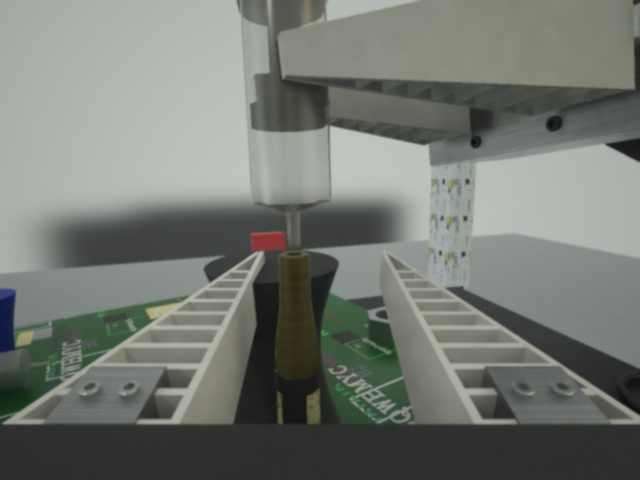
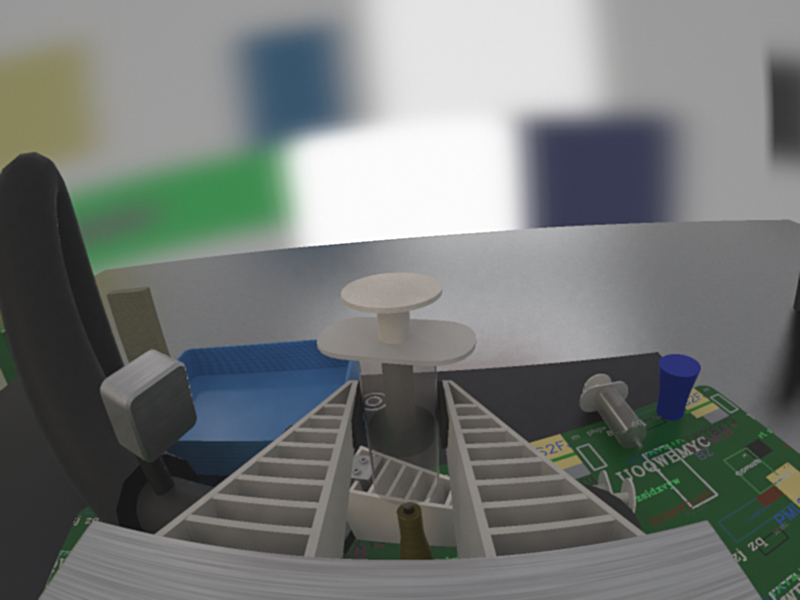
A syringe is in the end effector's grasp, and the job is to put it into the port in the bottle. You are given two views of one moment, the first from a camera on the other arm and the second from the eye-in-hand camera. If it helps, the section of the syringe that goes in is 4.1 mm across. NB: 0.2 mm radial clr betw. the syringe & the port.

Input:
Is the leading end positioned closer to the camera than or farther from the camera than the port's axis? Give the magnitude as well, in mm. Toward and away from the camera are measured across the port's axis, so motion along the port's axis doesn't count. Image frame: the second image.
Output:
0.0 mm
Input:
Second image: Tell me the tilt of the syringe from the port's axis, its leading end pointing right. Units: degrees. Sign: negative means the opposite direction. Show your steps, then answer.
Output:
Leading end at (408, 505)
50 mm back along its center line: (399, 398)
If it were straight, that would be at (393, 399)
The difference has a component of 6.5 px right
At about 3.19 px/mm, that's 6.5 / 3.19 = 2.0 mm
Its back end leans asin(2.0 / 50) = 2° that way, so its leading end points left
=> -2
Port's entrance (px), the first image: (294, 254)
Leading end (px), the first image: (293, 245)
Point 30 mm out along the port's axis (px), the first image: (291, 152)
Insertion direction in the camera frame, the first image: [0.02, 0.98, 0.18]
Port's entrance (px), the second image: (408, 510)
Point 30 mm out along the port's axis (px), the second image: (400, 452)
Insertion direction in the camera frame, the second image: [0.10, 0.93, 0.35]
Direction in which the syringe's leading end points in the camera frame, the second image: [0.06, 0.94, 0.35]
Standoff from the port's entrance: 2.6 mm
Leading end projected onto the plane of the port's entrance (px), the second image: (409, 510)
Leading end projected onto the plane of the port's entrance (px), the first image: (294, 254)
